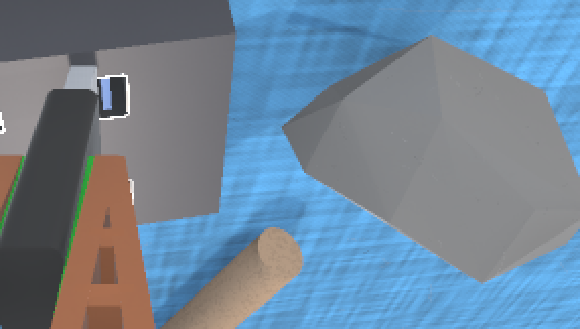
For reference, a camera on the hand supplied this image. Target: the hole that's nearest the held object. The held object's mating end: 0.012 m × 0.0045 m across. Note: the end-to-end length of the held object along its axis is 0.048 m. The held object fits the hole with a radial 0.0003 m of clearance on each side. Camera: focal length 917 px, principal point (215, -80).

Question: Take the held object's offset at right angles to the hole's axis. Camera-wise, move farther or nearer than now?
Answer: Farther
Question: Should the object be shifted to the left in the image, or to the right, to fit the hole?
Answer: It should be shifted to the right.
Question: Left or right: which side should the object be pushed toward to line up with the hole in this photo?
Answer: right
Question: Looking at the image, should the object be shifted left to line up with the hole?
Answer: No
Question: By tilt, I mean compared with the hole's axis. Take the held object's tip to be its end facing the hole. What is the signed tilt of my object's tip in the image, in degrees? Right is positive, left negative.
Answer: 10°
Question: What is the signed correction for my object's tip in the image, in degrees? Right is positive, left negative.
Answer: -10°
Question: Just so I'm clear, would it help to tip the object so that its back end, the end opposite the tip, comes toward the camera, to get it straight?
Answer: No
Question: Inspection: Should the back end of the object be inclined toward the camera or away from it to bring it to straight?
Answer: The back end should be inclined 27° away from the camera.
